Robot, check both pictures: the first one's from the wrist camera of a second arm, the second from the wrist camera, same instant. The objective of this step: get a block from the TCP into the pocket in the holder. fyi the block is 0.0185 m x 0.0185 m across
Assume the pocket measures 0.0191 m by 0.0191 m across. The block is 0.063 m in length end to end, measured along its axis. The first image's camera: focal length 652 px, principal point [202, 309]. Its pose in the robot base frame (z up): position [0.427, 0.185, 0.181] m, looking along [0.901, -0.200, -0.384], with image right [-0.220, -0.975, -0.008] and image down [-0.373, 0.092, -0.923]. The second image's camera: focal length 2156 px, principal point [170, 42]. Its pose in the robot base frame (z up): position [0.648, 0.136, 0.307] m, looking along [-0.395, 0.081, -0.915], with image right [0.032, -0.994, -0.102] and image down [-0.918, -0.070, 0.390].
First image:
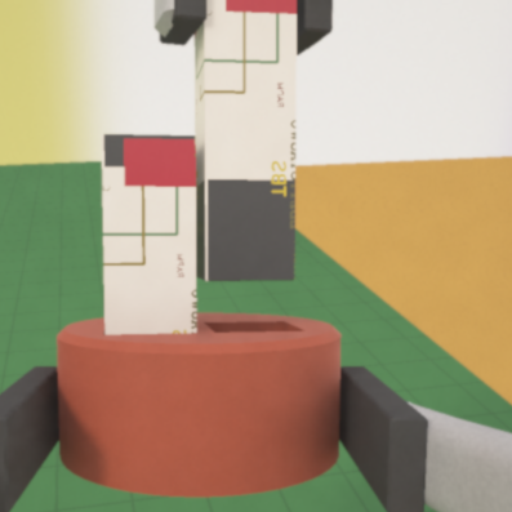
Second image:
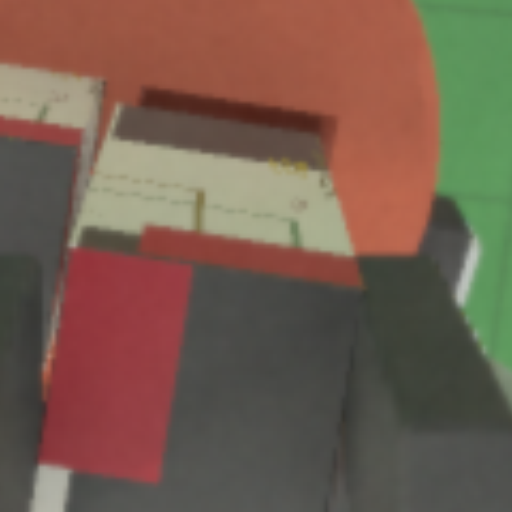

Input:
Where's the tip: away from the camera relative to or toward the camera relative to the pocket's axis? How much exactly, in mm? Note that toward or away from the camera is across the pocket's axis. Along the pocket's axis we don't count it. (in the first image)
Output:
0.5 mm toward

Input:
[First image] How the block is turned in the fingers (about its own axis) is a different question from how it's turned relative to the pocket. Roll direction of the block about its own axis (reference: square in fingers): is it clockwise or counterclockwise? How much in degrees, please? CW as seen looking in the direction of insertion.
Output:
9° clockwise

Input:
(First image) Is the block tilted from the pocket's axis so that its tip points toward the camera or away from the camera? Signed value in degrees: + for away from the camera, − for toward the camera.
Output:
0

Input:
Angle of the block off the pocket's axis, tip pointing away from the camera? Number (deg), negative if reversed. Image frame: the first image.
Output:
0

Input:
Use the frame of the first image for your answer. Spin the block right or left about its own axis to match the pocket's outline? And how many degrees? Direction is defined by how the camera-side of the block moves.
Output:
0°

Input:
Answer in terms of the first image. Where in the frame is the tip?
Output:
[242, 278]

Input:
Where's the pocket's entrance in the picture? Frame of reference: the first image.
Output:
[252, 326]

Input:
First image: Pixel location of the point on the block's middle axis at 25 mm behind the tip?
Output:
[242, 162]

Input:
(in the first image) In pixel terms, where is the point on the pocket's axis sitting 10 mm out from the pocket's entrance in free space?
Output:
[252, 281]

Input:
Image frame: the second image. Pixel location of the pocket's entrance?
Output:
[224, 198]

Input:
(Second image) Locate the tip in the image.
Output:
[201, 217]

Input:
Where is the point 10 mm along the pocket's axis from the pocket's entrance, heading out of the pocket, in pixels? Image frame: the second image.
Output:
[225, 218]

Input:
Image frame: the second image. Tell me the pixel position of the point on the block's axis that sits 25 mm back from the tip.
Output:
[199, 277]

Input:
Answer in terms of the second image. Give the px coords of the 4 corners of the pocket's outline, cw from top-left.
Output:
[141, 85], [338, 116], [306, 310], [111, 279]

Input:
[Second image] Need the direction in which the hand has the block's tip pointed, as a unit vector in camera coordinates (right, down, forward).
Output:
[0.02, -0.11, 0.99]

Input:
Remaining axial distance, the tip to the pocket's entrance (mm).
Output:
10.6 mm

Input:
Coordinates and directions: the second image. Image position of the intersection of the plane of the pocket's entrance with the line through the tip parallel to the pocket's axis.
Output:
[202, 196]

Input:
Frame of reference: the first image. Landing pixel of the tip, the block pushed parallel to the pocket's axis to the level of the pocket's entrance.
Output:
[242, 326]

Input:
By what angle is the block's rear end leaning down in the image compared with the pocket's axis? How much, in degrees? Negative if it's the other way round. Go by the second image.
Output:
0

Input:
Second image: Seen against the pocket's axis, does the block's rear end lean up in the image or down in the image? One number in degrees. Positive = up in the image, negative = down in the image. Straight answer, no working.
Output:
0
